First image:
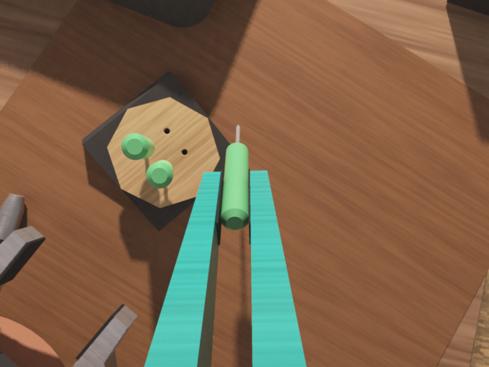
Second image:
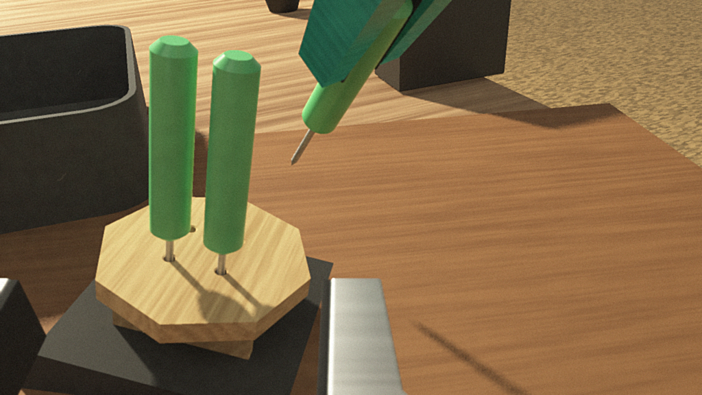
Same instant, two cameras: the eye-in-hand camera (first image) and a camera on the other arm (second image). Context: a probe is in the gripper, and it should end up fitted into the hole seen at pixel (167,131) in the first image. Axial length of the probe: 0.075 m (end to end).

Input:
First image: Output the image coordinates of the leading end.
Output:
(238, 124)

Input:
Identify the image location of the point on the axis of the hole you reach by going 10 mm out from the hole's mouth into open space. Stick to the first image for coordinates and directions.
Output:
(166, 130)

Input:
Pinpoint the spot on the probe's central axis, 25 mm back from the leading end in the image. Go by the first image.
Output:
(237, 150)

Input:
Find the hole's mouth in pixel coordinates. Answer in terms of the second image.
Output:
(190, 228)

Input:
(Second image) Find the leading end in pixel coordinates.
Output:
(291, 164)

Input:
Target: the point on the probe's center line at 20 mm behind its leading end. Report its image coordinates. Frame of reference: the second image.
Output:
(311, 131)

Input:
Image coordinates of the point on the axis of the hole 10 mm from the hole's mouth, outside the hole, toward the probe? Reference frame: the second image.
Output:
(192, 198)

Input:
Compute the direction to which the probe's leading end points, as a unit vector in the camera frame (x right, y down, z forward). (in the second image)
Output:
[-0.36, 0.42, 0.83]

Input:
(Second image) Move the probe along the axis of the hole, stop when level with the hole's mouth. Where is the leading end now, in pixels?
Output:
(287, 194)

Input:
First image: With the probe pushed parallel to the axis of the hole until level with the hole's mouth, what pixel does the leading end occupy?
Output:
(235, 126)

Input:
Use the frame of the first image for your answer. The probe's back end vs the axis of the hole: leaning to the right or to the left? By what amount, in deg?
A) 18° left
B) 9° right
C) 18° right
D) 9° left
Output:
D

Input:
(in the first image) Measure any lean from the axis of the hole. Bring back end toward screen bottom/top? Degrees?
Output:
Toward screen top, 30°

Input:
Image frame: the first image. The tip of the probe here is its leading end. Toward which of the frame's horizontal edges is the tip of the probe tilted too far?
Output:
Toward the top edge

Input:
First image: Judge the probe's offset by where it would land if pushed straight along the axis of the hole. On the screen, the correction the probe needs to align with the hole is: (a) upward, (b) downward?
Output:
(b) downward

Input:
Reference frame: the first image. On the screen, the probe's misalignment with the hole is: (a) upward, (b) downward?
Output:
(a) upward

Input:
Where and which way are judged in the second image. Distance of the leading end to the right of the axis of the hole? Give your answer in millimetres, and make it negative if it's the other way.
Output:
26.8

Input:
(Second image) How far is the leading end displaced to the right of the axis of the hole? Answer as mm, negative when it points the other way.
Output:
26.8
